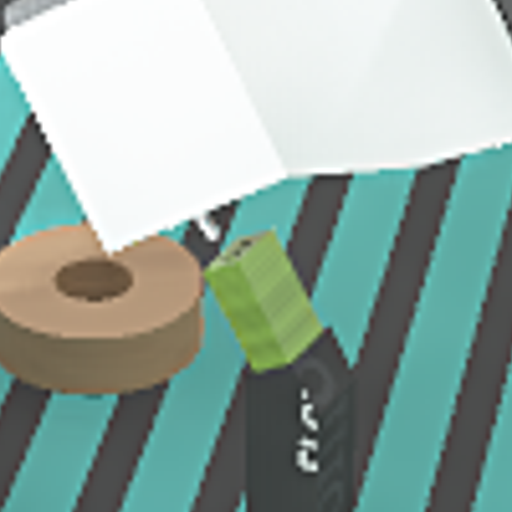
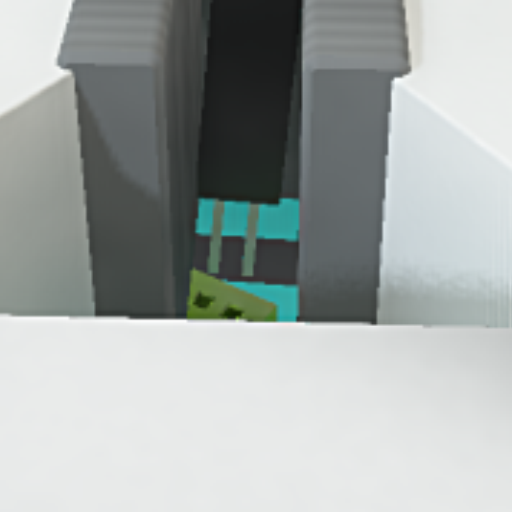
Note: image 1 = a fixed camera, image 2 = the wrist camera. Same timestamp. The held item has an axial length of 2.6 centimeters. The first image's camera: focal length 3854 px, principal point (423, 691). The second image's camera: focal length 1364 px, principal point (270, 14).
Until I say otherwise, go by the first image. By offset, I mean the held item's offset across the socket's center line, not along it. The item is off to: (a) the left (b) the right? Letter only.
a
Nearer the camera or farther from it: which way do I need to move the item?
Nearer the camera.
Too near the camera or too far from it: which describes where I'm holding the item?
Too far from it.
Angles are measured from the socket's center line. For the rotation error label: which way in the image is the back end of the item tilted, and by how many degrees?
Left, 9.5°
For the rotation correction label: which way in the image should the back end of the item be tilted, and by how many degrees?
Right, 9.5°
